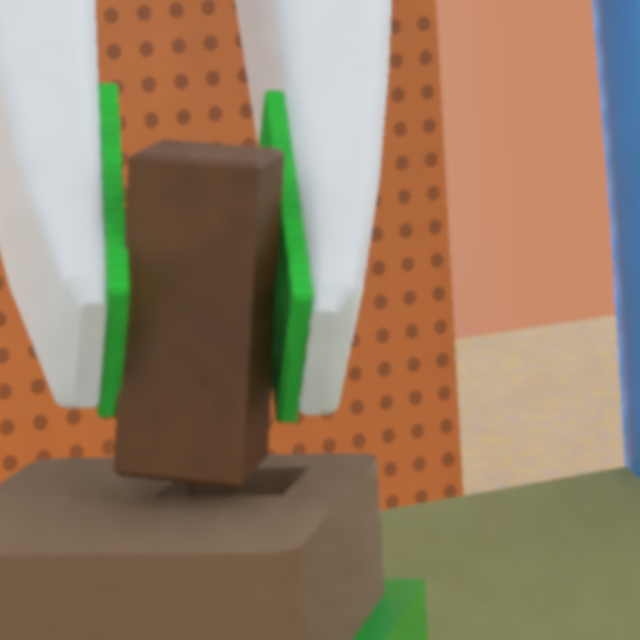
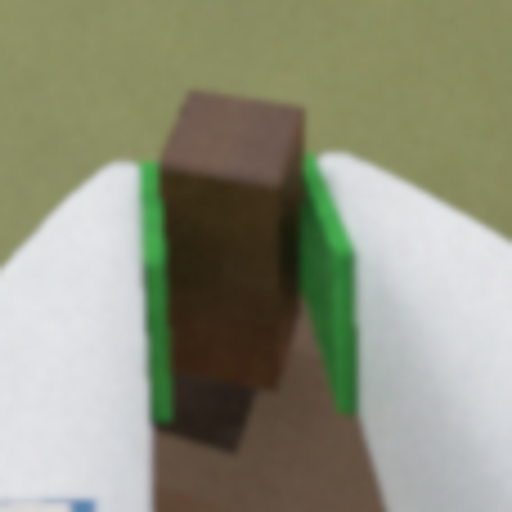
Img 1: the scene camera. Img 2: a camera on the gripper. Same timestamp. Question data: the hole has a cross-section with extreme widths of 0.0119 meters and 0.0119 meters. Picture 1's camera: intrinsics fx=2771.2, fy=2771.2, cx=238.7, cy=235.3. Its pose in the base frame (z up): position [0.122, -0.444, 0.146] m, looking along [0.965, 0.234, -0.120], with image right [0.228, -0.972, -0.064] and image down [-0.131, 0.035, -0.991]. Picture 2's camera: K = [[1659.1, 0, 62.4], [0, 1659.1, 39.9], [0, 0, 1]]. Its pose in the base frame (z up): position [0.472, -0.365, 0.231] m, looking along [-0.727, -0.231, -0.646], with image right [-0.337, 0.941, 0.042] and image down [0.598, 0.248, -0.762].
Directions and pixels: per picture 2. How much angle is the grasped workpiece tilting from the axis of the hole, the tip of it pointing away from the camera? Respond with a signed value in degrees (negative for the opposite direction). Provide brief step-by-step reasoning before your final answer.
Tip at (234, 342)
20 mm back along its center line: (233, 201)
If it were straight, that would be at (257, 208)
The difference has a component of 4.2 px farther from the camera
At about 7.35 px/mm, that's 4.2 / 7.35 = 0.6 mm
Its top leans asin(0.6 / 20) = 2° that way, so its tip points closer to the camera
Final answer: -2
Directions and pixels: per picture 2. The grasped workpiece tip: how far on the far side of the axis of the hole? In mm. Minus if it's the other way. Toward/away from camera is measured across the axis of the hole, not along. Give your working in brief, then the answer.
Picture 2: tip at (234, 342), hole at (195, 393)
Picture 1: tip at (191, 468), hole at (233, 481)
Let g be the gap along the axis, d the offset away from picture 2's camera, and s the offset to the right in picture 2
s ≈ 3.2 mm
In picture 2 it looks 5.8 mm out along the axis: 0.62 g + 0.78 d - 0.01 s = 5.8
In picture 1 it looks 1.5 mm out along the axis: 0.98 g - 0.21 d + 0.02 s = 1.5
Solving: g = 2.6 mm, d = 5.4 mm
Final answer: +5.4
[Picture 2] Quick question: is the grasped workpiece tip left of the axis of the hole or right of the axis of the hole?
Right
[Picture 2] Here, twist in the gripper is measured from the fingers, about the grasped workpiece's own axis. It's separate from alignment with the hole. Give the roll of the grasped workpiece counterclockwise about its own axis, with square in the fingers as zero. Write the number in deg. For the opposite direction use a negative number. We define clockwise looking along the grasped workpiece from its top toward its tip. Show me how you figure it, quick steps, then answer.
Across its tip, its midline runs from (185, 332) to (285, 352)
Square in the fingers, that would run from (183, 344) to (286, 340)
So it's rolled about 18° clockwise
Final answer: -18
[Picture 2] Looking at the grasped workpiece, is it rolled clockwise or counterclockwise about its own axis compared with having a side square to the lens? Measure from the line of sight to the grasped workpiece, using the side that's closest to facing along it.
Clockwise
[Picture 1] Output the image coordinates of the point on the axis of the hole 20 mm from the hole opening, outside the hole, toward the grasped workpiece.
(219, 266)
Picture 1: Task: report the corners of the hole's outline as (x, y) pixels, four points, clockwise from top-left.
(154, 497), (186, 468), (310, 467), (283, 495)
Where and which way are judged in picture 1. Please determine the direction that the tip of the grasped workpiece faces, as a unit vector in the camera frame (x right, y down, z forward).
[-0.05, 0.99, 0.16]
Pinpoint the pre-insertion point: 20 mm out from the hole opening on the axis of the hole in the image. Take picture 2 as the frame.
(215, 262)
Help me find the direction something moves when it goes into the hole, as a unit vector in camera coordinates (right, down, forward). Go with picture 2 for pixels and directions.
[-0.04, 0.76, 0.65]
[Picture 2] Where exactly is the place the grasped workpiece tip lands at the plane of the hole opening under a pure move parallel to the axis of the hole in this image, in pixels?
(232, 358)
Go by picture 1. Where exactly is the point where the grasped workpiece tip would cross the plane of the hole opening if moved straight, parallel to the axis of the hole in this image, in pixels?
(193, 496)
